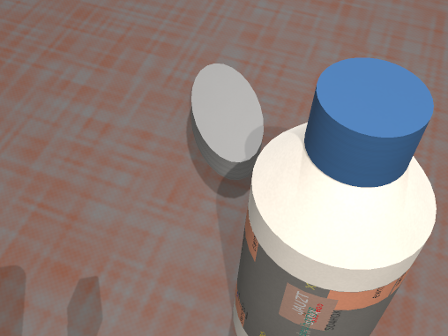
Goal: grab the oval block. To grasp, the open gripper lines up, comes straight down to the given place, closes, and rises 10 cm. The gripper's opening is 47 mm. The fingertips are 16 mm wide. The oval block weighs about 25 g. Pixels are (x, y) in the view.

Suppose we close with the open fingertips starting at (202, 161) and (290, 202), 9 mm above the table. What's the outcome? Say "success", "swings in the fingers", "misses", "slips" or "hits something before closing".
hits something before closing
